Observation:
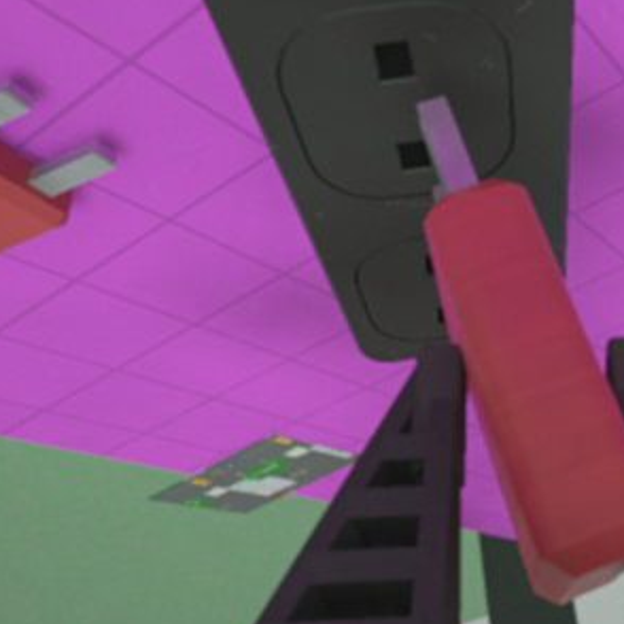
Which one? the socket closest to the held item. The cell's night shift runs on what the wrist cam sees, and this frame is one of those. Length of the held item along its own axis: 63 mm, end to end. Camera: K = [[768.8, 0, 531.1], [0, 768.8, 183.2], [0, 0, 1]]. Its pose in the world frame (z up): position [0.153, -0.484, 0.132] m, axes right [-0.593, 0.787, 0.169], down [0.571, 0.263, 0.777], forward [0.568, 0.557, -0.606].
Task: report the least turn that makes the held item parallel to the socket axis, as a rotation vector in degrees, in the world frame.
[12, 2, 0]

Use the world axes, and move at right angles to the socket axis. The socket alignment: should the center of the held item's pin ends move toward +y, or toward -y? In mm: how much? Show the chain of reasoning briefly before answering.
Move to the right ≈ -4.6 mm, along [-0.57, 0.82, 0.00]
Move further from the camera ≈ -0.7 mm, along [0.82, 0.57, 0.00]
y: -4.6 × 0.82 + -0.7 × 0.57 = -4.2 mm
So: -y, 4.2 mm

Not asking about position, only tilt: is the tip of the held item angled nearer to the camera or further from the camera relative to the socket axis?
Nearer

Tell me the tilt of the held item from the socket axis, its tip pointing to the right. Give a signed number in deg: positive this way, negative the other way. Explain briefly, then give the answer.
Tip at (439, 154)
50 mm back along its center line: (555, 469)
If it were straight, that would be at (480, 478)
The difference has a component of 78.2 px to the right
At about 8.34 px/mm, that's 78.2 / 8.34 = 9.4 mm
Its tail end leans asin(9.4 / 50) = 11° that way, so its tip points to the left
So: -11

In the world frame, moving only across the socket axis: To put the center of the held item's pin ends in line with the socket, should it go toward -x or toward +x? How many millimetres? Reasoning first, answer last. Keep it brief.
Move to the right ≈ -4.6 mm, along [-0.57, 0.82, 0.00]
Move further from the camera ≈ -0.7 mm, along [0.82, 0.57, 0.00]
x: -4.6 × -0.57 + -0.7 × 0.82 = 2.0 mm
So: +x, 2.0 mm

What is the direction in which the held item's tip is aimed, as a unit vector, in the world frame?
[0.03, -0.21, -0.98]

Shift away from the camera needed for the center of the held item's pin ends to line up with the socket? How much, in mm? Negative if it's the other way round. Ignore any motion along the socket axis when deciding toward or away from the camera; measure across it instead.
-0.7

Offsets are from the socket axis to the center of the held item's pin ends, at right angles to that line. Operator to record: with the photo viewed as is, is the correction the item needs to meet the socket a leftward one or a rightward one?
Leftward

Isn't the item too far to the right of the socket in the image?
Yes

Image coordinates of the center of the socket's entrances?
(405, 113)

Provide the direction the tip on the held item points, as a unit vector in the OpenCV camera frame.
[-0.35, -0.80, 0.49]

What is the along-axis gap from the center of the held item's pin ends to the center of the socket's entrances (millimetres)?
8.7 mm

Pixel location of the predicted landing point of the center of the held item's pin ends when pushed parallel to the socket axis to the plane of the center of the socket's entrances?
(434, 113)
